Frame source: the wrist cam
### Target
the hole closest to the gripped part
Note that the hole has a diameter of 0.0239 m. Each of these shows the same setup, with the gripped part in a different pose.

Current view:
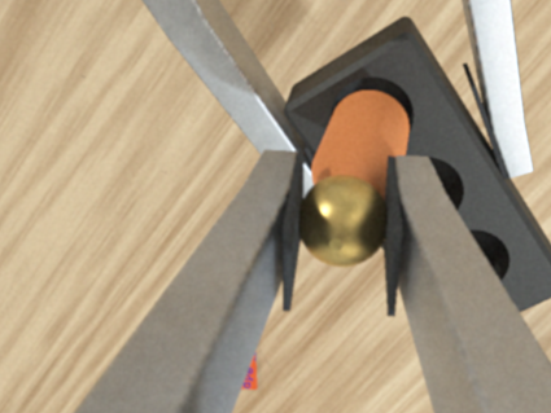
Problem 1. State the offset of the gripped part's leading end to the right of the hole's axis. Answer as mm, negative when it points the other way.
-1

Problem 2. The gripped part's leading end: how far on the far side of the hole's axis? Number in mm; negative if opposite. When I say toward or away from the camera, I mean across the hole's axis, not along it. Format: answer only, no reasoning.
-1

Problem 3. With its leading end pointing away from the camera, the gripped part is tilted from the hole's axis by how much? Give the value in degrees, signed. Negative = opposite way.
0

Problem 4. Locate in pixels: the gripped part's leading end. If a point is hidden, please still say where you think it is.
(370, 126)

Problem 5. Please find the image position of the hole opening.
(372, 116)

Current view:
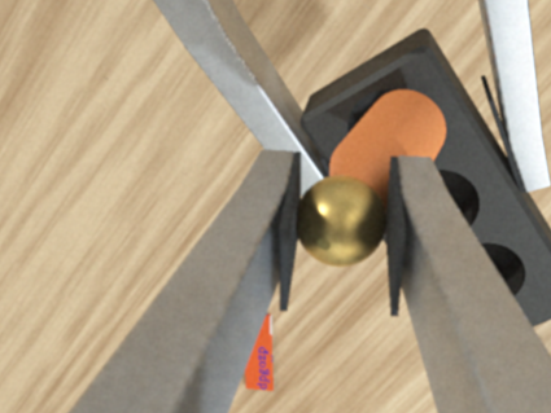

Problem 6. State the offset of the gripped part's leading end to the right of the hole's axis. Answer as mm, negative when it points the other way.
5

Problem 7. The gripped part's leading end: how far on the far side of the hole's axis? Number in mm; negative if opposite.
-5

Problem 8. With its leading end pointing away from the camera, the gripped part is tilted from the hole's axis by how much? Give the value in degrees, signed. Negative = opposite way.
-1

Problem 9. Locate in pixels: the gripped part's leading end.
(407, 126)

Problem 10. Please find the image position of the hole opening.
(388, 128)

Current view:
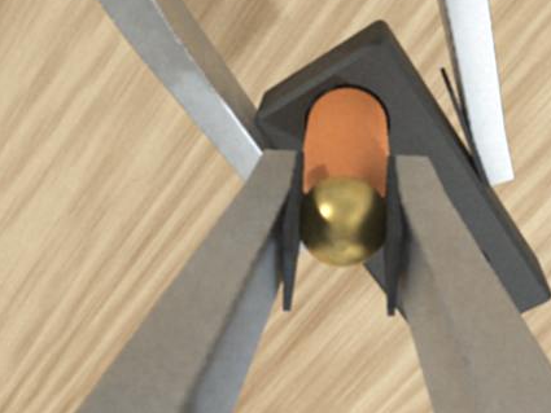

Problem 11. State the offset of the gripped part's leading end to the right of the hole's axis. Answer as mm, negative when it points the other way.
0

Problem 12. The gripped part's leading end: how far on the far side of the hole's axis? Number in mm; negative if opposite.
0

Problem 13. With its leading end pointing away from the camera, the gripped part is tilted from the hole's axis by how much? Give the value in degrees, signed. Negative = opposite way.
0

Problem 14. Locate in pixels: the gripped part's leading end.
(347, 124)

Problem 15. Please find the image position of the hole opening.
(347, 124)

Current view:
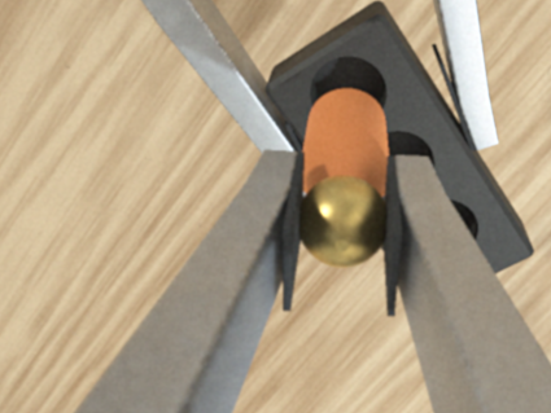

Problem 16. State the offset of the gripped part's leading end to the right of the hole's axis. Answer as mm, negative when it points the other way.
0

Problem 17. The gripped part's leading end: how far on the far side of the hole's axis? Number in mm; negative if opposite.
0

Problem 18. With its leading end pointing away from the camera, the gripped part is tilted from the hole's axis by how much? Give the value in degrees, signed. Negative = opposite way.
0

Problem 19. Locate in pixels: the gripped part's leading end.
(346, 124)

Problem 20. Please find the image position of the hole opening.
(348, 93)
